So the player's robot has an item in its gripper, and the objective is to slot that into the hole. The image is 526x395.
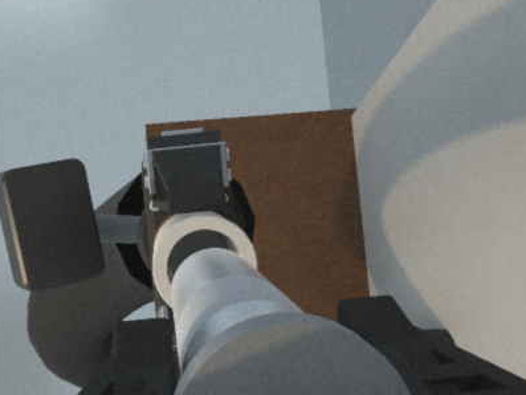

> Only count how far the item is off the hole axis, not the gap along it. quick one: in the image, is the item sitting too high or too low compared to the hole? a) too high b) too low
b

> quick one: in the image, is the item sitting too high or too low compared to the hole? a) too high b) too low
b

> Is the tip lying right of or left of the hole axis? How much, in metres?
0.000 m
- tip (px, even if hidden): (214, 291)
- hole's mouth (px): (205, 267)
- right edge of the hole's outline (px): (243, 267)
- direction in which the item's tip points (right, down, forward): [-0.01, -0.14, 0.99]

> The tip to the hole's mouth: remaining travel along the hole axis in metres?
Can't tell exactly from nearly end-on: probably 0.024 to 0.047 m. A look from the side would help.
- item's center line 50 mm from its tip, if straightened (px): (234, 330)
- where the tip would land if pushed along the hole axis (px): (206, 274)
